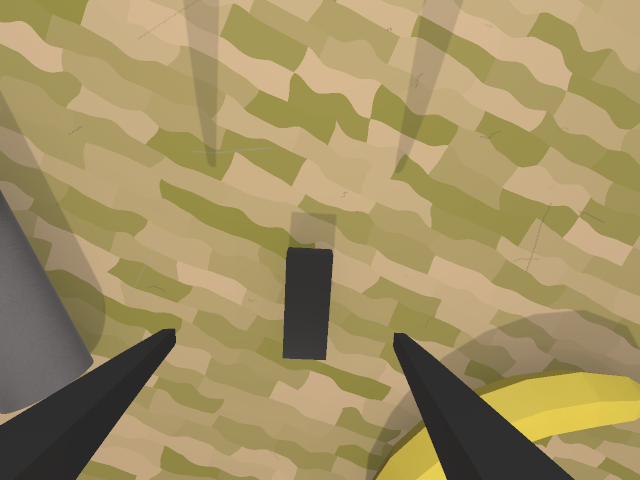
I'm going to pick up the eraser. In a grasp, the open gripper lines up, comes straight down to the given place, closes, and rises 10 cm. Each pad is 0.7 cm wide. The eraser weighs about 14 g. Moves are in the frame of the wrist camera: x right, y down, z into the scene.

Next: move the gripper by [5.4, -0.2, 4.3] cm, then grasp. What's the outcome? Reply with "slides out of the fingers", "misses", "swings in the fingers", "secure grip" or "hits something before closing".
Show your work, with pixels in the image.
Open fingertips: [312, 307] and [473, 310]
Their height above the table: 0.5 cm
Way in: a finger hits the eraser at [312, 317].
Answer: hits something before closing
